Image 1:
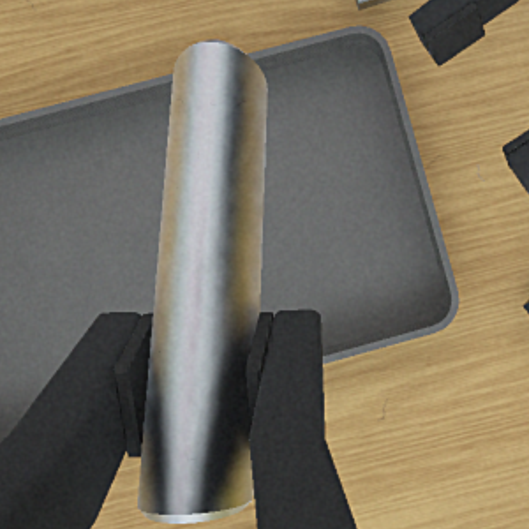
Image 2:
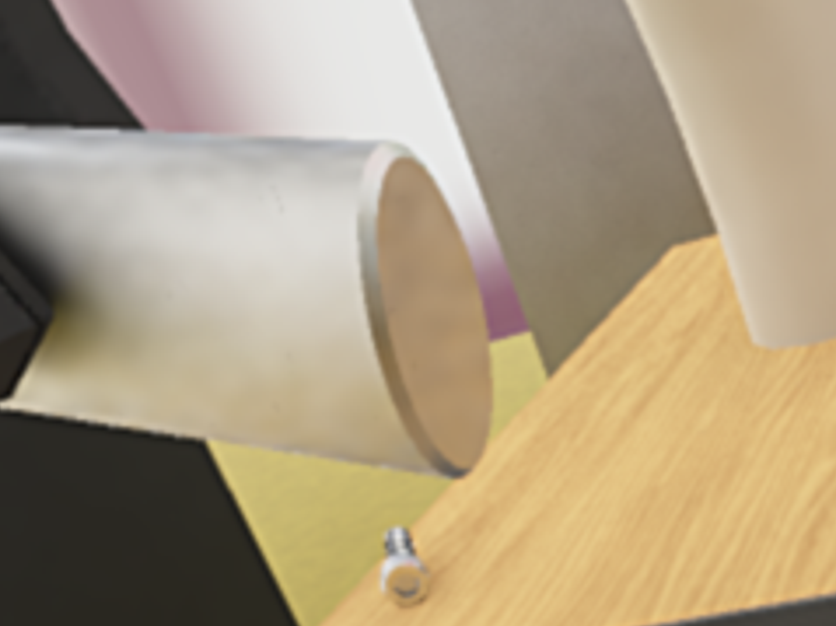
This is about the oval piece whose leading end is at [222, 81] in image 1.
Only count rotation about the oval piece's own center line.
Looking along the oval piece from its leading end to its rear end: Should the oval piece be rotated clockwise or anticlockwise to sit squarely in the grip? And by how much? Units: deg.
6° clockwise

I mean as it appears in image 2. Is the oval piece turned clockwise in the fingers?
no

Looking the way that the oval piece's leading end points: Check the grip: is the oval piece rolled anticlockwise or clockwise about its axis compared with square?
clockwise

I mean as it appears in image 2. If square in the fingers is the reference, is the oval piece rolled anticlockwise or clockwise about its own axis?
anticlockwise
